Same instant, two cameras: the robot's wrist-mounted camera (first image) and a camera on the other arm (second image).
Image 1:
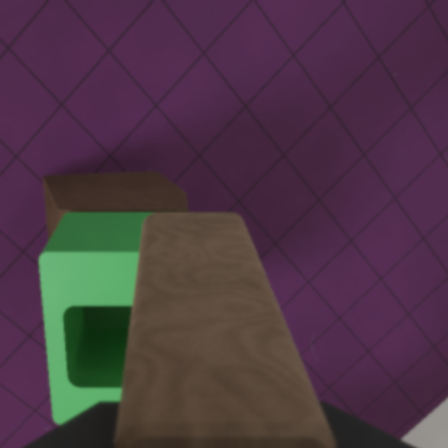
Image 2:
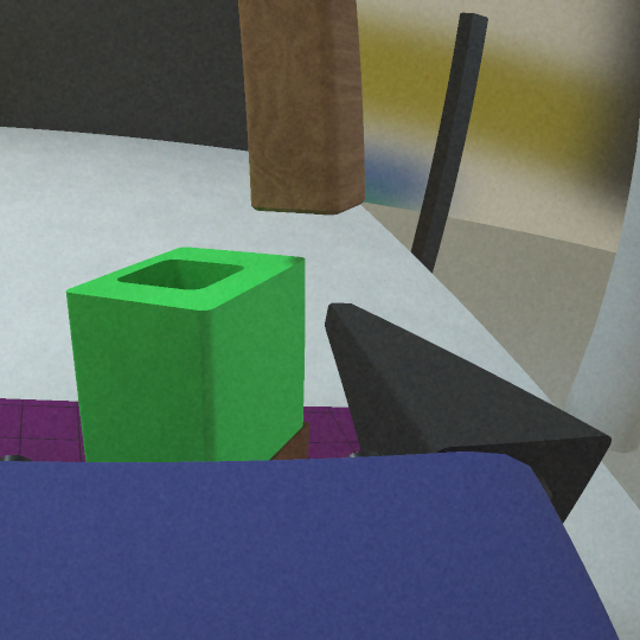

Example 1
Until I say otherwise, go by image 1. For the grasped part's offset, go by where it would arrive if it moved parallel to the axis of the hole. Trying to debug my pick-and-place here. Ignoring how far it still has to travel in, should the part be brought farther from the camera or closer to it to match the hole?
Farther
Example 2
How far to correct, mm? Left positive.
21.8 mm
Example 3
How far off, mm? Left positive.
-21.8 mm
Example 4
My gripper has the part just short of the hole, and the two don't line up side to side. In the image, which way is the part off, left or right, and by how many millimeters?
Right, 21.8 mm
